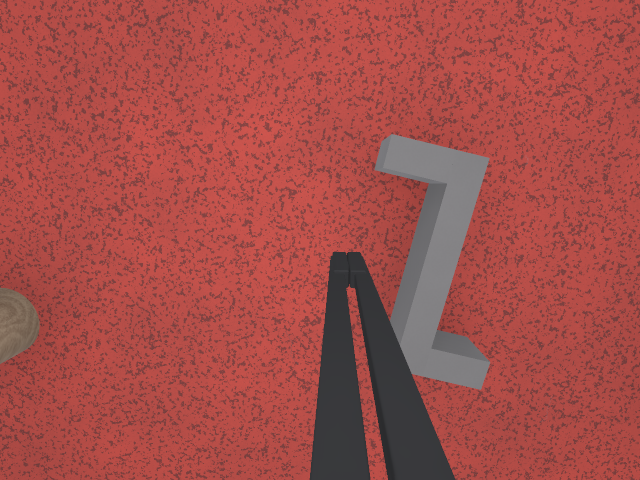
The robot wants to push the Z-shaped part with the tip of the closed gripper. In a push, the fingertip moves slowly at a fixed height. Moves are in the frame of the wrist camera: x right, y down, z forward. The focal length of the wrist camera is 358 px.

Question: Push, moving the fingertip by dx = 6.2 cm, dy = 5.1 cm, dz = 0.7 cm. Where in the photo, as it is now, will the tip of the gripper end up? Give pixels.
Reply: [474, 364]

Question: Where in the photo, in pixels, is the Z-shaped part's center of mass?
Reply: [429, 262]

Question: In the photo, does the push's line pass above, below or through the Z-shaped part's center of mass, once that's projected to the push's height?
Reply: Below it

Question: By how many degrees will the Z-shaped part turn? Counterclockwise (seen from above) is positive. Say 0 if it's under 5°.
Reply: 32

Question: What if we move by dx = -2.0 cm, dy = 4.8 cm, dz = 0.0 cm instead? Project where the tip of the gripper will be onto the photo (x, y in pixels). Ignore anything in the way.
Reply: [302, 363]

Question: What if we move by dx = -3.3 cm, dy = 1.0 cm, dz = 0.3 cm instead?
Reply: [275, 281]
